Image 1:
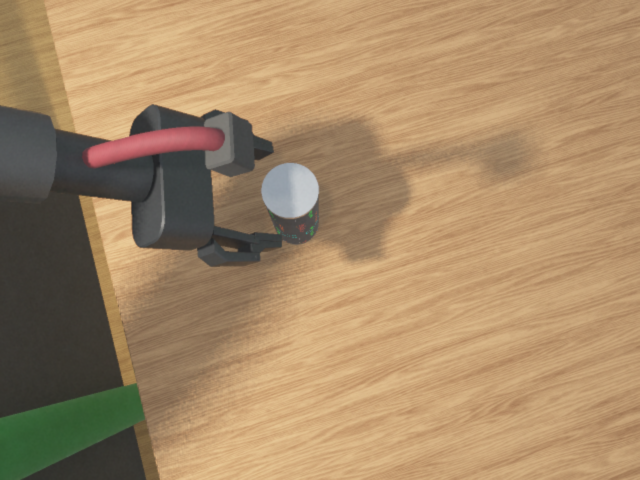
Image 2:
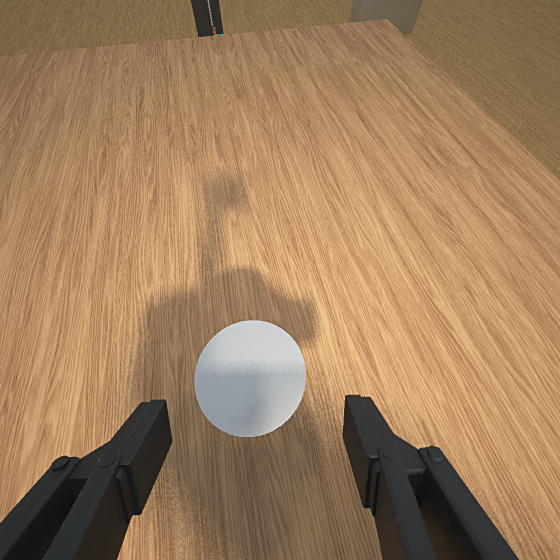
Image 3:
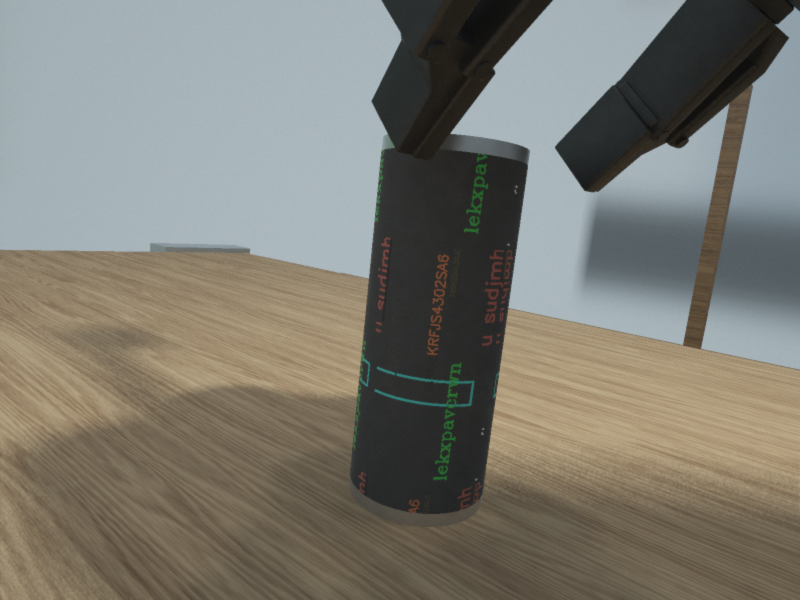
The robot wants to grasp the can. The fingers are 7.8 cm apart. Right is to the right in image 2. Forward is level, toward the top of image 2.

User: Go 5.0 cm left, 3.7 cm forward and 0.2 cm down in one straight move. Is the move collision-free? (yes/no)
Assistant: no
